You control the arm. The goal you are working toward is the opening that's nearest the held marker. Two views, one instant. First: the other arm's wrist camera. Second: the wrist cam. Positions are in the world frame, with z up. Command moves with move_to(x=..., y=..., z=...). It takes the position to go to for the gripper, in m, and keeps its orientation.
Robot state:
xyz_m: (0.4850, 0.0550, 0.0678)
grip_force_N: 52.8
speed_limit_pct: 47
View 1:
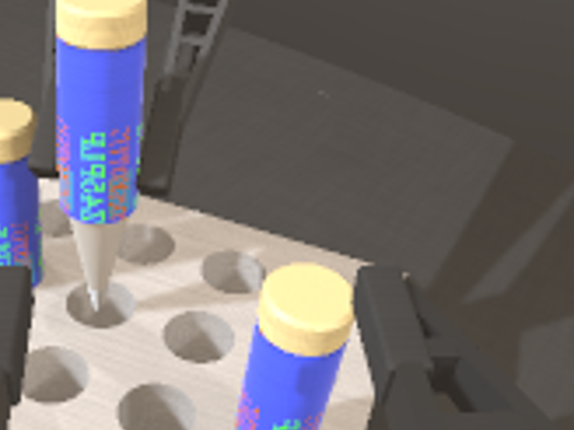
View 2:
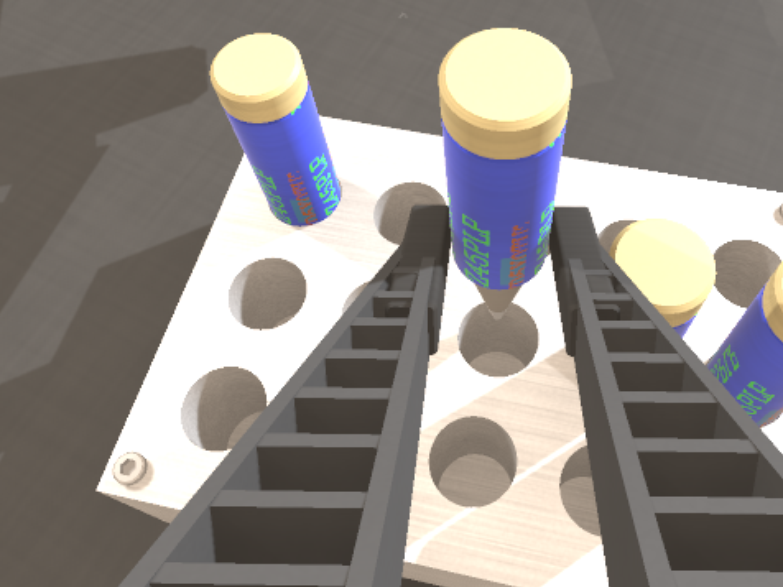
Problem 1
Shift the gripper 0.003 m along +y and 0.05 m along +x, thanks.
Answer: move_to(x=0.5350, y=0.0580, z=0.0678)
